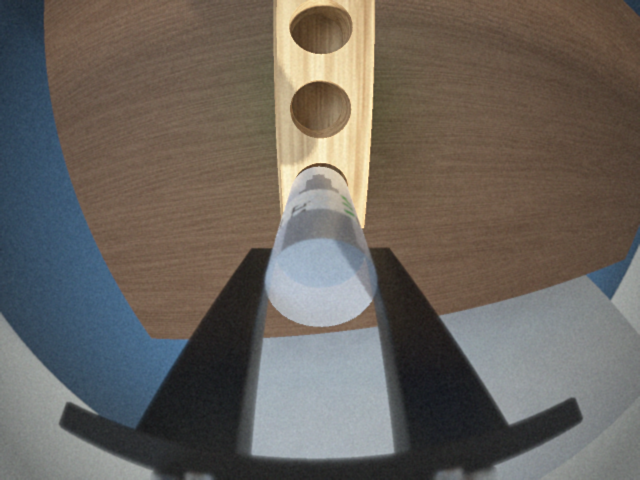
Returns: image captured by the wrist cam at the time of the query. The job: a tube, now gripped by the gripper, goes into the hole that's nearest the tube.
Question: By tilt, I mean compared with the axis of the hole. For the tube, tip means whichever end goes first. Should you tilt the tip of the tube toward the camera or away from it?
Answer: toward

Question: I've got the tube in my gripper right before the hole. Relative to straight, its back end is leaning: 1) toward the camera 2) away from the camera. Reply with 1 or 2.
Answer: 1

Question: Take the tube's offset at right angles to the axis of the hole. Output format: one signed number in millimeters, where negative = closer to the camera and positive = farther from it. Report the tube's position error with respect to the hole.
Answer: -2.2

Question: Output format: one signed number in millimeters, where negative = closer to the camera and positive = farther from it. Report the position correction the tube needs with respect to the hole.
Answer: 2.2

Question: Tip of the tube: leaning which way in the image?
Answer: Right

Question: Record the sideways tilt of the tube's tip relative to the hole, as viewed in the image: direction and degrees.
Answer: Right, 2.8°

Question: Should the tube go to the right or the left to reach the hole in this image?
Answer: The right
